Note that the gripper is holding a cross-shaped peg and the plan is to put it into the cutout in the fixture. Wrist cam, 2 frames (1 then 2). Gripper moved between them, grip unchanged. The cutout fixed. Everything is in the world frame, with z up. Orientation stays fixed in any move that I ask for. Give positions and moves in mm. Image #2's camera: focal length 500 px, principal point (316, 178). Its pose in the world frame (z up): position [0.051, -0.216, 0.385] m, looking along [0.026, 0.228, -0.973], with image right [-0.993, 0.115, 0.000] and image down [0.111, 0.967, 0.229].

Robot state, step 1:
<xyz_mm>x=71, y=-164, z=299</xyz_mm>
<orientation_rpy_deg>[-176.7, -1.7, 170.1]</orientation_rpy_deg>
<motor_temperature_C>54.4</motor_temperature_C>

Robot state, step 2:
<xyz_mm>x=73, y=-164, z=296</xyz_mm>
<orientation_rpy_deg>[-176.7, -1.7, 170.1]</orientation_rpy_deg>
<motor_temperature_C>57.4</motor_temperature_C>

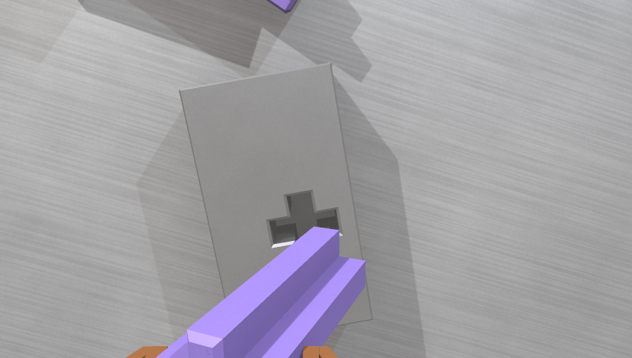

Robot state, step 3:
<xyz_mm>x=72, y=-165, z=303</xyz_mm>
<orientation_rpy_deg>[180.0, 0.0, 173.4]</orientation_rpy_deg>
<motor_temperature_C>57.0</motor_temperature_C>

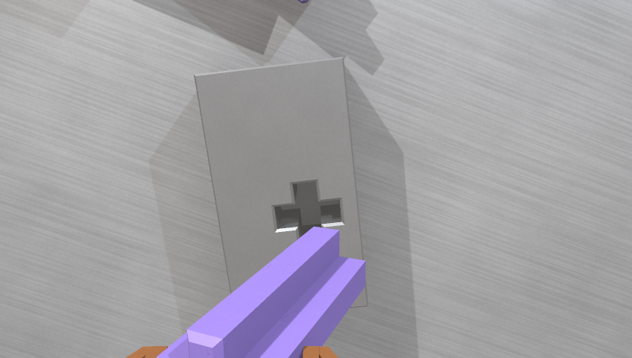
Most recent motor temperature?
57.0 C

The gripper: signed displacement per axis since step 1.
x=1, y=-1, z=4
